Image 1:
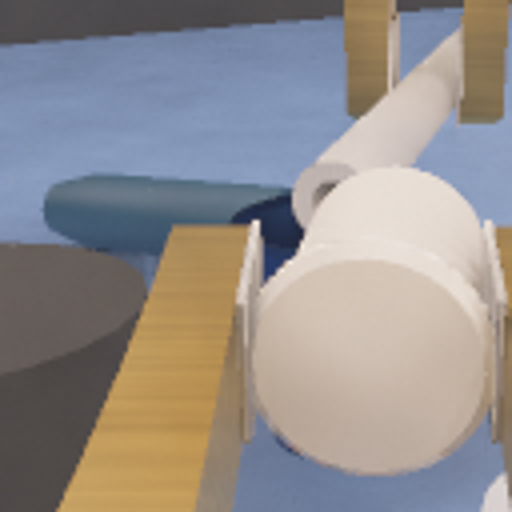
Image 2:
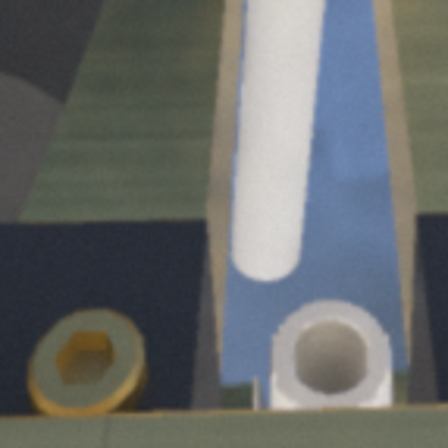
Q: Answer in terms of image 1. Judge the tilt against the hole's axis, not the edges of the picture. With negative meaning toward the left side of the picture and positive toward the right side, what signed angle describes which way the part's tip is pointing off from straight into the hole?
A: -6°
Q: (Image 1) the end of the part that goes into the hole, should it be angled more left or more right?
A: right
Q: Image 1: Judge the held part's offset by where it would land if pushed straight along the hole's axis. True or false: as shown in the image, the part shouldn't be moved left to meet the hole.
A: True
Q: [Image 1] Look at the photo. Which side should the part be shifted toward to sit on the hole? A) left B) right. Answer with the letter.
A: B
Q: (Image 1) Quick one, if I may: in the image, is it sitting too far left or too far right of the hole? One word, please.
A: left
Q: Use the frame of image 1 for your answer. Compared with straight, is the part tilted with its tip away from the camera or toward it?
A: It's tilted with its tip toward the camera.
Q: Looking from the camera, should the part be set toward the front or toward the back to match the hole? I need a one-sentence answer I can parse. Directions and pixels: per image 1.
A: It should be set toward the front.
